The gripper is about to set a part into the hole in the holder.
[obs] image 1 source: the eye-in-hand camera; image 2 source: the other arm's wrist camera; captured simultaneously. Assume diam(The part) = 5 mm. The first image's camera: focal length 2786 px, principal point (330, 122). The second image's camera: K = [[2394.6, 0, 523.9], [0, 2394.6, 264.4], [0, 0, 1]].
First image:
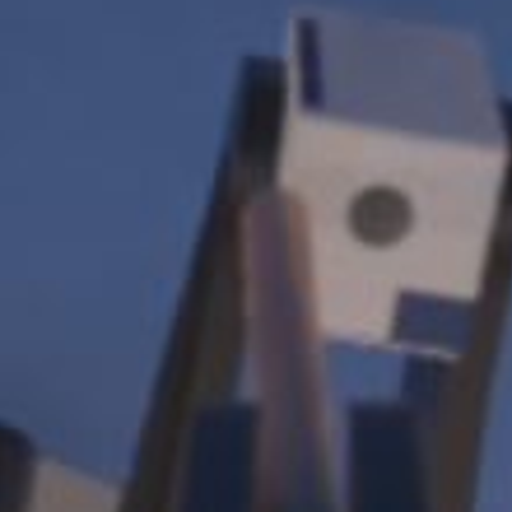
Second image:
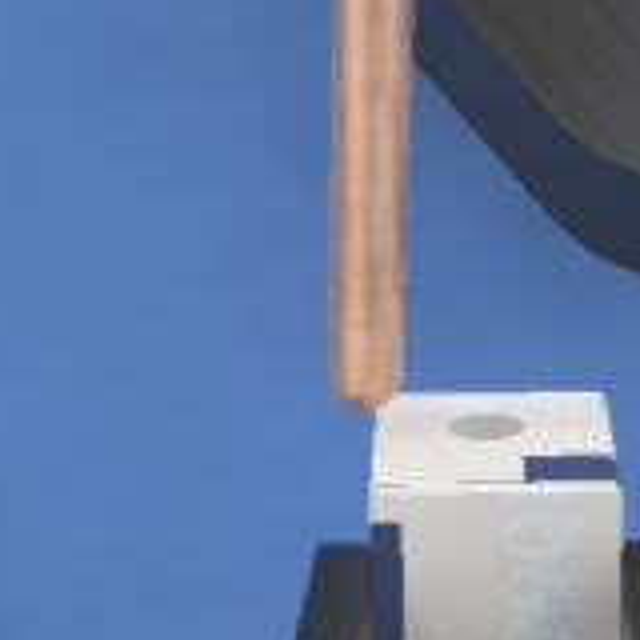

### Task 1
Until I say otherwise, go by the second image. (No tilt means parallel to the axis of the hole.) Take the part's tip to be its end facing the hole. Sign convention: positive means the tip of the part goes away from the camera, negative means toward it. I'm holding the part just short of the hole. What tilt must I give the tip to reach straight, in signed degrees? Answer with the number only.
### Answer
-7

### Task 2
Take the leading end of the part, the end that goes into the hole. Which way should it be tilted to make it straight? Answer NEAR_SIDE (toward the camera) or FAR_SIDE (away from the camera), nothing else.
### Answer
NEAR_SIDE

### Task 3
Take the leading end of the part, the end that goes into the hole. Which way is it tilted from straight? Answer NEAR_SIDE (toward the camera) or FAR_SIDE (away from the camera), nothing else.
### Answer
FAR_SIDE

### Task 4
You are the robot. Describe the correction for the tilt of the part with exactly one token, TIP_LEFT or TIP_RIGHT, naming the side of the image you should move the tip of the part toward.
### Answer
TIP_RIGHT

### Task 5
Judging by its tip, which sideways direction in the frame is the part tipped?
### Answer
Left

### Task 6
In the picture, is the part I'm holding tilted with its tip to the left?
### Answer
Yes

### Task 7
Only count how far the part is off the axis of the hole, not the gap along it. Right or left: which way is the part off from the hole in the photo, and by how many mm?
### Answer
Left, 8.2 mm

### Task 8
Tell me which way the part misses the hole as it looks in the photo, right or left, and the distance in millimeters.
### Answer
Left, 8.2 millimeters
